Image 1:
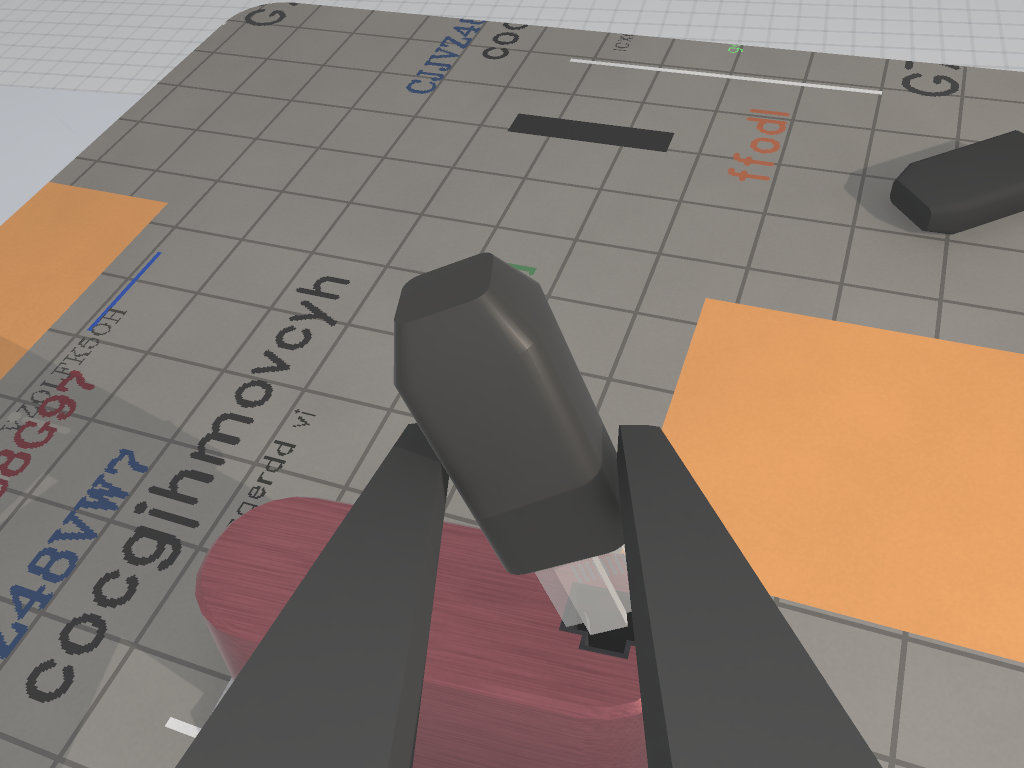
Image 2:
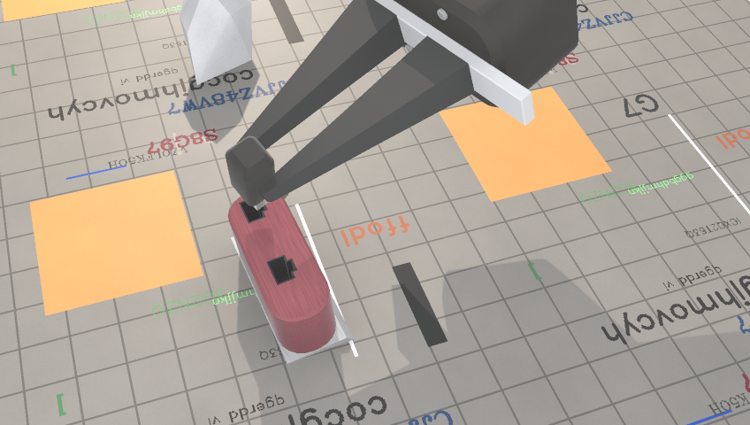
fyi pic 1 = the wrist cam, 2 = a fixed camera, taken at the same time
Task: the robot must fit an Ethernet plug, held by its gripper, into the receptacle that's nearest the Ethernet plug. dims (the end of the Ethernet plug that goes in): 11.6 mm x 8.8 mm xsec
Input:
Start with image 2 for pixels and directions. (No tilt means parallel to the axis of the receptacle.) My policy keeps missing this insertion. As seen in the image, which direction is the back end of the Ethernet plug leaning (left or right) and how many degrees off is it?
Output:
Right, 2.4 degrees
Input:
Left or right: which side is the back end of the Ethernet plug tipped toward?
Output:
Right
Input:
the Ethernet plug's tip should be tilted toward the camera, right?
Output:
yes
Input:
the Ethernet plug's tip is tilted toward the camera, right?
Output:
no
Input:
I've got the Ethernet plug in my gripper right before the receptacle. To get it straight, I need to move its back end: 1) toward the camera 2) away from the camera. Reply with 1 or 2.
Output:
2
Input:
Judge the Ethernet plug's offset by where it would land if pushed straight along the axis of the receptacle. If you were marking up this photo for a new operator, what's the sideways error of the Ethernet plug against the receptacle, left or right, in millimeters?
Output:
Right, 2.9 mm
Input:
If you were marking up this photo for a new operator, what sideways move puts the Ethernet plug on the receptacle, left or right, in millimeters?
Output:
Left, 2.9 mm
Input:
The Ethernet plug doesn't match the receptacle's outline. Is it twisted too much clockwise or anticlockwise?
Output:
anticlockwise
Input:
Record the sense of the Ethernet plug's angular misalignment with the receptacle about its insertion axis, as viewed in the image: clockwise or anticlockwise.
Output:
anticlockwise
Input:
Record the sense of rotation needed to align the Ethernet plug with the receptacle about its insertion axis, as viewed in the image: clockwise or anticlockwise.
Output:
clockwise
